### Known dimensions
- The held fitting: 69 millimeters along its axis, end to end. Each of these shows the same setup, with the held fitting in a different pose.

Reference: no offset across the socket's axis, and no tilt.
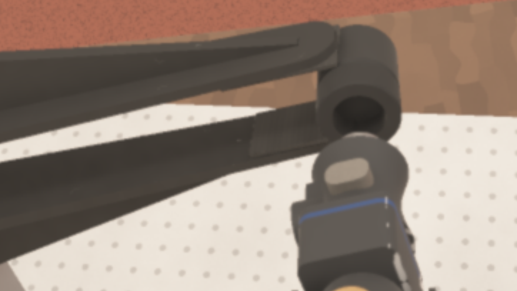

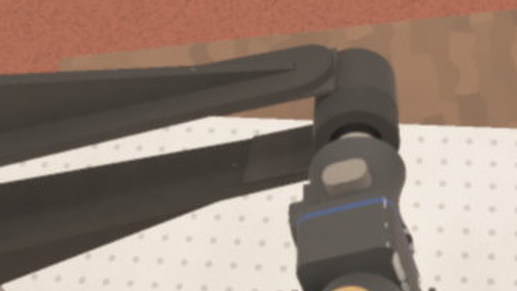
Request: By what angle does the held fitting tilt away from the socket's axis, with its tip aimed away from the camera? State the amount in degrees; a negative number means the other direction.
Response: 0.1
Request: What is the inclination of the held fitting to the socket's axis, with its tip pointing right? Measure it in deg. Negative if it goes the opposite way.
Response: -0.7
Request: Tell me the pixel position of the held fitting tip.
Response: [356, 154]
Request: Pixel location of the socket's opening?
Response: [356, 144]
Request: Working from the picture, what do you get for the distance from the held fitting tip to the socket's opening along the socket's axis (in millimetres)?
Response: 5.7

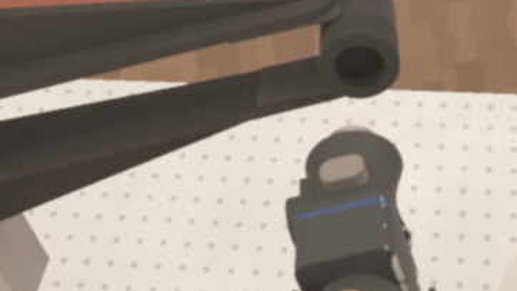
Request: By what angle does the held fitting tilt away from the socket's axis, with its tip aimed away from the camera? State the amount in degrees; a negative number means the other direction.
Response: -2.8
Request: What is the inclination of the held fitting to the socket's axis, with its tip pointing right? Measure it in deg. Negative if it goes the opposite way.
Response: -1.4
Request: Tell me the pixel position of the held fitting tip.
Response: [352, 145]
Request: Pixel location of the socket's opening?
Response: [359, 66]
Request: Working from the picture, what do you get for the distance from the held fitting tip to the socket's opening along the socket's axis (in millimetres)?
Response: 28.3

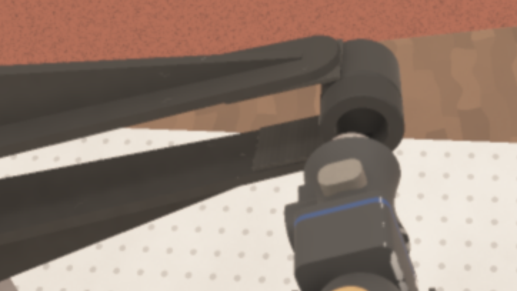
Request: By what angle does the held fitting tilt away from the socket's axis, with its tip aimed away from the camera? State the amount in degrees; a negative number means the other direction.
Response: -1.7
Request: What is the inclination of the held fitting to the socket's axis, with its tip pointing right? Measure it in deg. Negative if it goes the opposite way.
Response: -1.9
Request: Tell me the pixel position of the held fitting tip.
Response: [350, 154]
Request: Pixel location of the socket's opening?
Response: [362, 129]
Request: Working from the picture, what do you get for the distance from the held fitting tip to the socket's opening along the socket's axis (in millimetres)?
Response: 12.2
